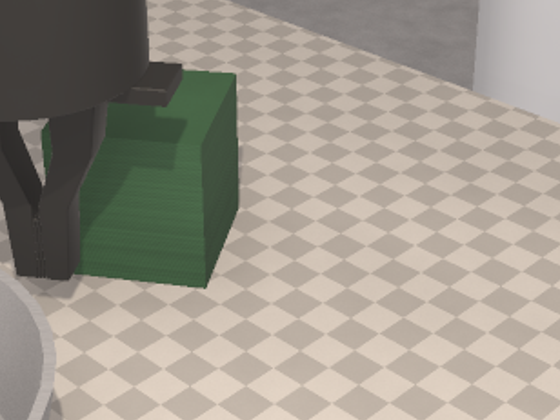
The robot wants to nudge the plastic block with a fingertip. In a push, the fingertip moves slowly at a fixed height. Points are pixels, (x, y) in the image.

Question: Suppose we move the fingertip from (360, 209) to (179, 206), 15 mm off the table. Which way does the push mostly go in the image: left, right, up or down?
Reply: left

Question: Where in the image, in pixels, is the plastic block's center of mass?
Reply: (146, 172)

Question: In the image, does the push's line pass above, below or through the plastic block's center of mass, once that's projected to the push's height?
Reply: Through it

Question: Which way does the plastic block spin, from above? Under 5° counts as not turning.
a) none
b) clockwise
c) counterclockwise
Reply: a
